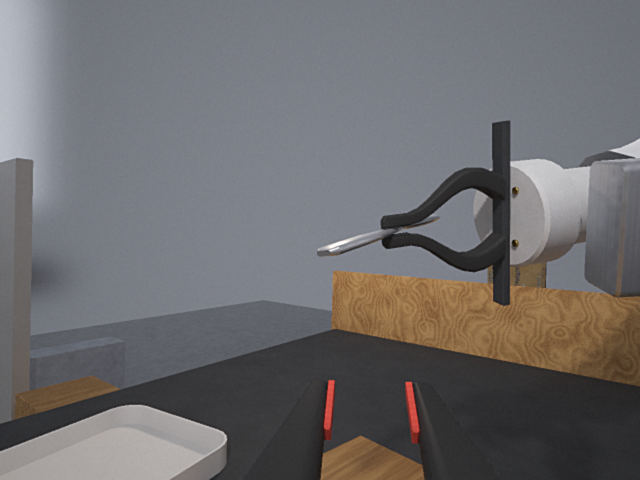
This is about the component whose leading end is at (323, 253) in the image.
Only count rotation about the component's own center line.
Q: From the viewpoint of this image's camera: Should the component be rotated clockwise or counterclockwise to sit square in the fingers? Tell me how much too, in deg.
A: 9.7 deg clockwise

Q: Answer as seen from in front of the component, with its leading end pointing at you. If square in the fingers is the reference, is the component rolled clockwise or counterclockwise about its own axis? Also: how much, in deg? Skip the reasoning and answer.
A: 9.7 deg counterclockwise
